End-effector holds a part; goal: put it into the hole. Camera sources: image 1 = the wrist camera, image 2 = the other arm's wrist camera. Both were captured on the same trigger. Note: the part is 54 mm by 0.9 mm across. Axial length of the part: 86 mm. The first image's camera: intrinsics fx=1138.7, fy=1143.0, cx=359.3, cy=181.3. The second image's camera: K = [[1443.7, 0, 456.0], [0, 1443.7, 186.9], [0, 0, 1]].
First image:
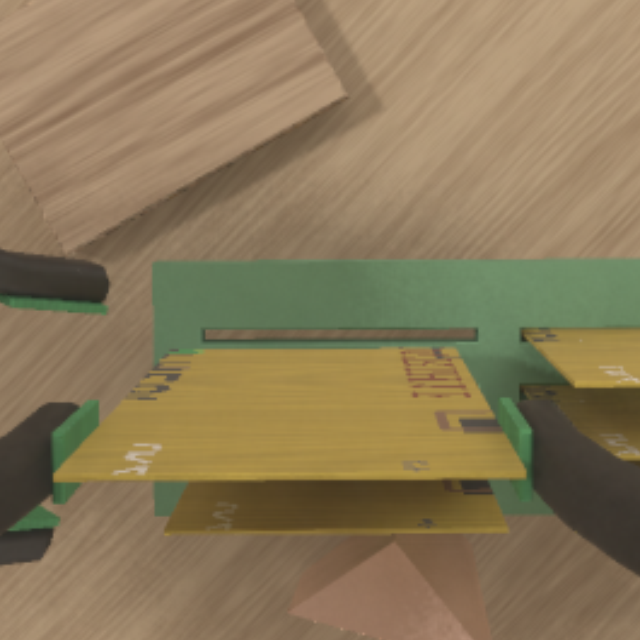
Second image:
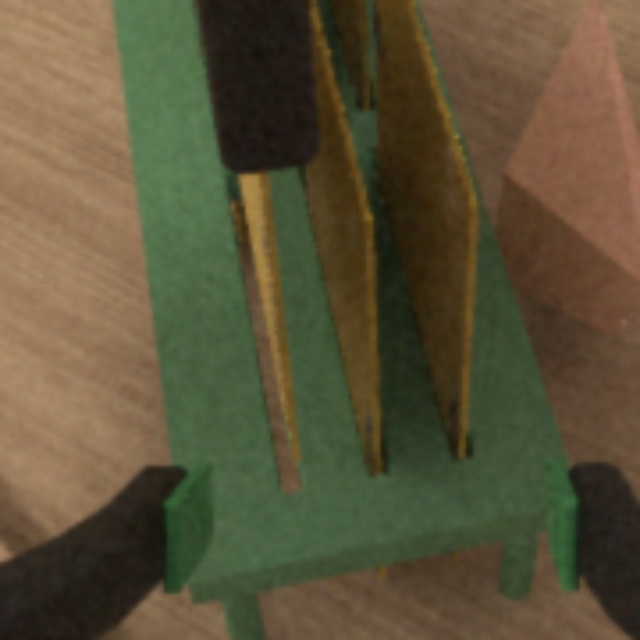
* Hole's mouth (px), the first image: (339, 336)
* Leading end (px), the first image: (313, 351)
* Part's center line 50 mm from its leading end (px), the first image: (302, 408)
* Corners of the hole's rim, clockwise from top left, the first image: (201, 330), (477, 329), (477, 342), (201, 343)
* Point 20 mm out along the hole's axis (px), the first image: (338, 352)
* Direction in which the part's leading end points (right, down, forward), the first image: [-0.01, -0.02, 1.00]
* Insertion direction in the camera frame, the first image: [-0.01, -0.01, 1.00]
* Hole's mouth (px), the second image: (261, 318)
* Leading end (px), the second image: (263, 287)
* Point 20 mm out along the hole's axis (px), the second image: (248, 231)
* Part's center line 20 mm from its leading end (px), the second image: (251, 190)
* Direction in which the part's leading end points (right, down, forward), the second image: [-0.03, 0.65, 0.76]
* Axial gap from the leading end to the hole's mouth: 13.8 mm
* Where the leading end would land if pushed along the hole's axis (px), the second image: (271, 345)
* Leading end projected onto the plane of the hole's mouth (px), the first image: (315, 339)

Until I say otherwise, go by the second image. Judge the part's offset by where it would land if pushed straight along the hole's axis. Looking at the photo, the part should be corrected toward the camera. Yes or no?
No

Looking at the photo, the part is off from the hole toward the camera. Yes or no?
Yes

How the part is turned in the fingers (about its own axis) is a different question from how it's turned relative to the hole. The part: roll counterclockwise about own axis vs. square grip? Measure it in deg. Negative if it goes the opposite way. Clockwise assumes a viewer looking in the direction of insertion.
0

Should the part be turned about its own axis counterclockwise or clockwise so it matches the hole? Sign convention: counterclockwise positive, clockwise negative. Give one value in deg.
0

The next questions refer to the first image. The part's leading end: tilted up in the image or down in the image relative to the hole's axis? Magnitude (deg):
0°

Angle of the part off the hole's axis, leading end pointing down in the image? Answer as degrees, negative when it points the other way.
0
